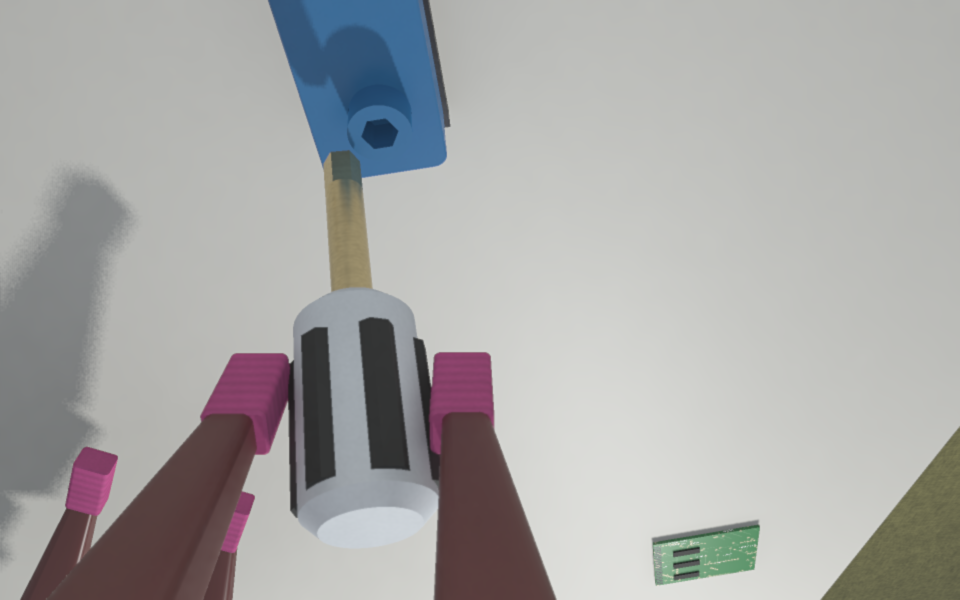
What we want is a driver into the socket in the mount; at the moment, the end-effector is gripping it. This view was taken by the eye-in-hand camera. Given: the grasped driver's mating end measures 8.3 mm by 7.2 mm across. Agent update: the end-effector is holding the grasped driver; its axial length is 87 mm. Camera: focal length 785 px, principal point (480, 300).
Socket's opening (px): (379, 134)
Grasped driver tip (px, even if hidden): (341, 161)
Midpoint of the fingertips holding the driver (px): (362, 371)
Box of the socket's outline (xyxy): [361, 118, 397, 148]
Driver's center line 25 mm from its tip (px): (348, 243)
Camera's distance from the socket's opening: 18.3 cm
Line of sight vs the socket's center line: 33 deg
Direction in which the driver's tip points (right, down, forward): [-0.16, -0.80, 0.59]
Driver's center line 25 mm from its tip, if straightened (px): (336, 231)
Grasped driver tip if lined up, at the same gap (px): (379, 138)
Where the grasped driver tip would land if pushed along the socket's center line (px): (341, 156)

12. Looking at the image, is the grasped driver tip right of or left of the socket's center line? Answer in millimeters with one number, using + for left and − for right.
8.4

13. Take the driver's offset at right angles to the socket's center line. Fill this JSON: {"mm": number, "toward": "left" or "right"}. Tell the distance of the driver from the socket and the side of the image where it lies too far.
{"mm": 8.4, "toward": "left"}

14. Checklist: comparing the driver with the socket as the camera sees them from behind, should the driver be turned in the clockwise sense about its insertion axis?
No

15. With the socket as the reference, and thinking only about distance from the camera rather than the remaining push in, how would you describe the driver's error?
Further from the camera than the target

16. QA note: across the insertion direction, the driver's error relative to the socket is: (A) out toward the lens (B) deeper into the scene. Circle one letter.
B

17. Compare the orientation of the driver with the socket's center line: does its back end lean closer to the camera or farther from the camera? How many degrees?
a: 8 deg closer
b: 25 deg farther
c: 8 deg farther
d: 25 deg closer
c

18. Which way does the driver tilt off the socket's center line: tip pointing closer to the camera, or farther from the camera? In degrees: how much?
8 deg closer

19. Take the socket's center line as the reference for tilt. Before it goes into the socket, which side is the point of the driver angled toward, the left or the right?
It's angled toward the left.

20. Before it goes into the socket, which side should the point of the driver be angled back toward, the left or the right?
It should be angled back toward the right.
